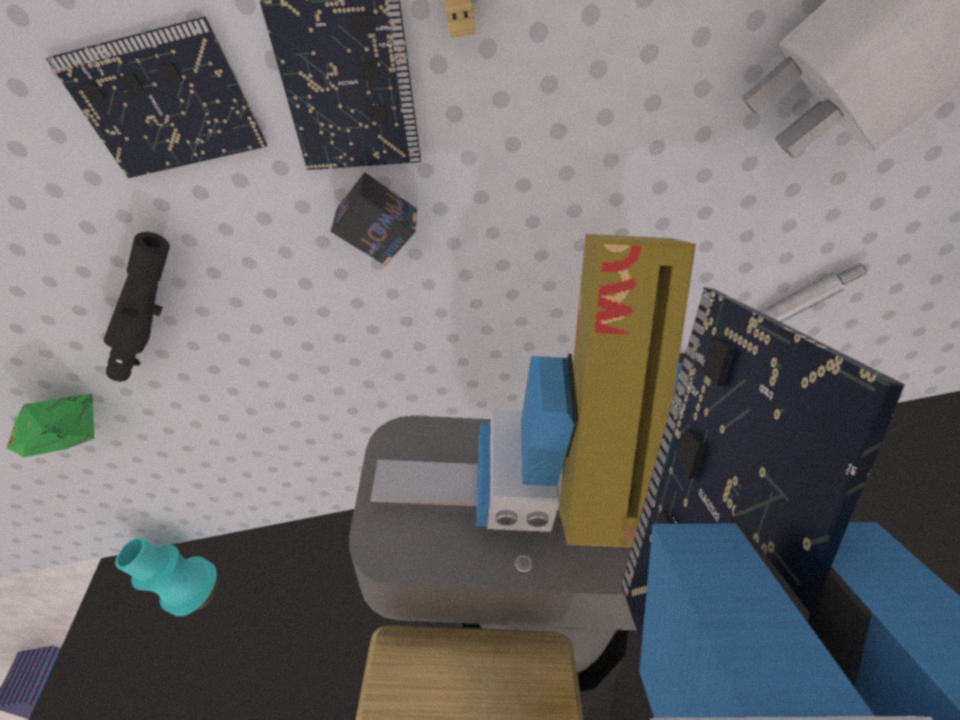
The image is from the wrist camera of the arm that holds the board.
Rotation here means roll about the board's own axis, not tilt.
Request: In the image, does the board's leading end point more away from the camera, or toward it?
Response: away
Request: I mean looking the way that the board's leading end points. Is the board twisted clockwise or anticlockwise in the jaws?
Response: clockwise
